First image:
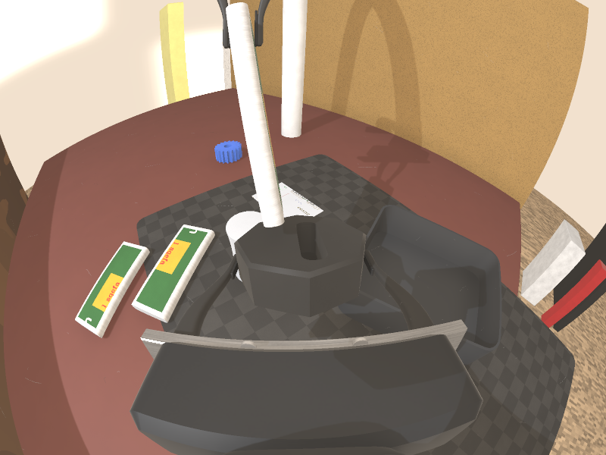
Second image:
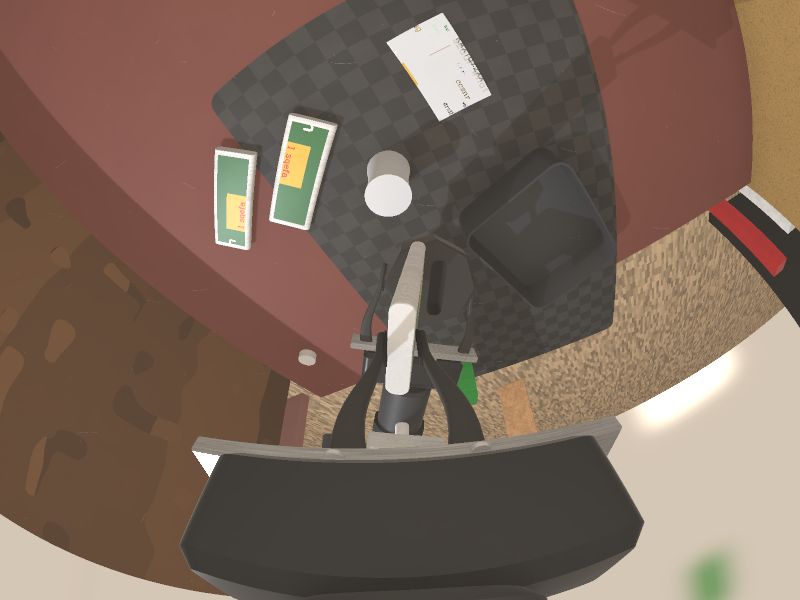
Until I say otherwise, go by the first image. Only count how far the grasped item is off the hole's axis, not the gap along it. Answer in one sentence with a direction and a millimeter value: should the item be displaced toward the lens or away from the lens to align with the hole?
It should be displaced 16 mm toward the lens.
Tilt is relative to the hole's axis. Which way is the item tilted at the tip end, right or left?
Right
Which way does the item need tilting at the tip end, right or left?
Left
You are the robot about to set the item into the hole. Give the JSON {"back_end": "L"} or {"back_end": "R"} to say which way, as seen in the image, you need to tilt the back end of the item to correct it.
{"back_end": "R"}
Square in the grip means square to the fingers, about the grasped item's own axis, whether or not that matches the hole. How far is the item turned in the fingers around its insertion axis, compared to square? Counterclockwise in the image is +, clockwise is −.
-6°
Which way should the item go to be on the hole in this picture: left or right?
right
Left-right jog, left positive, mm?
-19 mm
